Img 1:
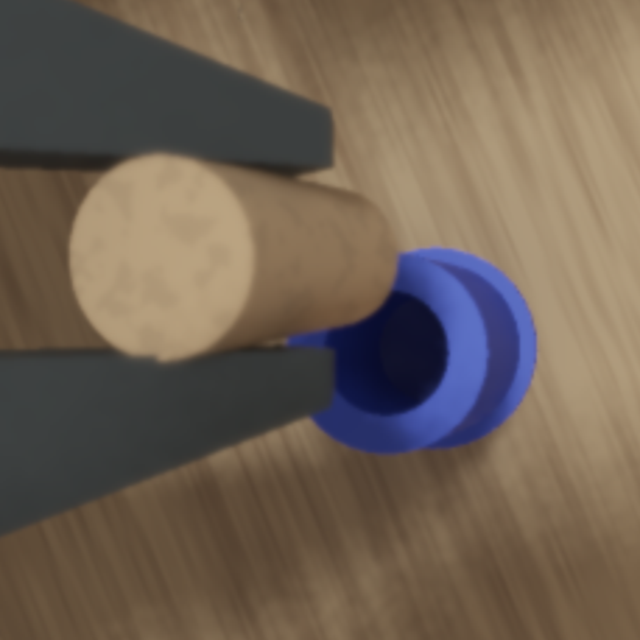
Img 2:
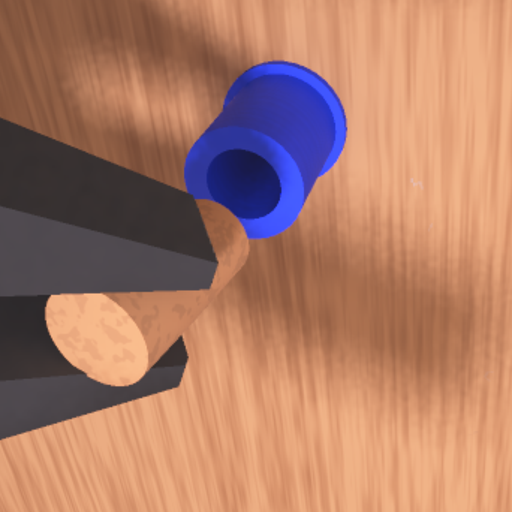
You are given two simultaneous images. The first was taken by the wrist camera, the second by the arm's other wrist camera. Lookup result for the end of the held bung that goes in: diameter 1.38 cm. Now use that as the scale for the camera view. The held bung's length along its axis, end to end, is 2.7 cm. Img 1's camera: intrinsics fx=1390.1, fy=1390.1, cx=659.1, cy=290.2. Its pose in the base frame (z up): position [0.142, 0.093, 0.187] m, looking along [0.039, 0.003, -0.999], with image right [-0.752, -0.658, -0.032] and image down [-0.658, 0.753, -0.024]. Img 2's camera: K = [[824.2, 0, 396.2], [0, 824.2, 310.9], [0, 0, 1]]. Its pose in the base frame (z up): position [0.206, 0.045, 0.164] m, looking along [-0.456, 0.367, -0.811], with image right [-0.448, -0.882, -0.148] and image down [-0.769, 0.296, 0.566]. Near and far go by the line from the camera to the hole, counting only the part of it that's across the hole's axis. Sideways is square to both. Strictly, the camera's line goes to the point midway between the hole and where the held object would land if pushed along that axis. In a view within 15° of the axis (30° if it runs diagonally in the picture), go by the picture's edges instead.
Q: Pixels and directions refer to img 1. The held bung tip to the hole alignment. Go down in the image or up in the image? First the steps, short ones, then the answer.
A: Leading end at (333, 256), hole at (386, 352)
Gap along the axis ≈ 32.4 mm
Pushed straight in, it lands at (409, 270)
Its miss has a component of 82.2 px up in the image
Scale that way ≈ 8.81 px/mm
Offset = 82.2 / 8.81 = 9.3 mm
Final answer: down
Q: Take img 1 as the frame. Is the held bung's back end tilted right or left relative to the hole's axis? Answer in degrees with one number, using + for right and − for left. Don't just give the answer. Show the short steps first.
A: Leading end at (333, 256)
20 mm back along its center line: (215, 257)
If it were straight, that would be at (263, 244)
The difference has a component of 49.5 px left
At about 13.01 px/mm, that's 49.5 / 13.01 = 3.8 mm
Its back end leans asin(3.8 / 20) = 11° that way, so its leading end points right
Final answer: -11
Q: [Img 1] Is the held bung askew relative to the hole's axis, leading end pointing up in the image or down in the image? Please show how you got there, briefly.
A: Leading end at (333, 256)
20 mm back along its center line: (215, 257)
If it were straight, that would be at (263, 244)
The difference has a component of 12.9 px down in the image
At about 13.13 px/mm, that's 12.9 / 13.13 = 1.0 mm
Its back end leans asin(1.0 / 20) = 3° that way, so its leading end points up in the image
Final answer: up
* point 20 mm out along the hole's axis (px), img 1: (340, 357)
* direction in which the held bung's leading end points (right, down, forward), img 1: [0.22, -0.03, 0.97]
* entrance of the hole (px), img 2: (243, 185)
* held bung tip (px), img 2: (211, 237)
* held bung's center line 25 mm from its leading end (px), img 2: (108, 327)
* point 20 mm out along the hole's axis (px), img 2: (208, 238)
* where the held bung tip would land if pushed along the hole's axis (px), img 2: (270, 148)
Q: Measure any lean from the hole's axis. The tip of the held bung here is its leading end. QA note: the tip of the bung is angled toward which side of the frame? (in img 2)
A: Right
